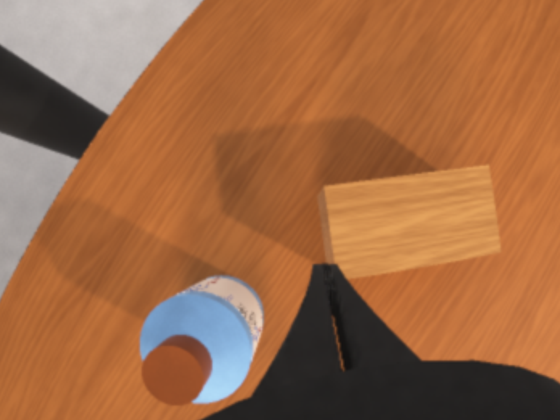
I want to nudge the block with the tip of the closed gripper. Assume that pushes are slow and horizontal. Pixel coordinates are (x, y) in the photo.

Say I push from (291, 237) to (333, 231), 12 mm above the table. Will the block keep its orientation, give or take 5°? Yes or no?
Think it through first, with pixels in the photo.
In the photo, it goes mostly right.
The center of mass is at (402, 222). Projected to the push's height, it's at (394, 222).
The push's line passes through the center of mass.
Pushing right, through the center of mass, slides it with almost no turn.
Answer: Yes
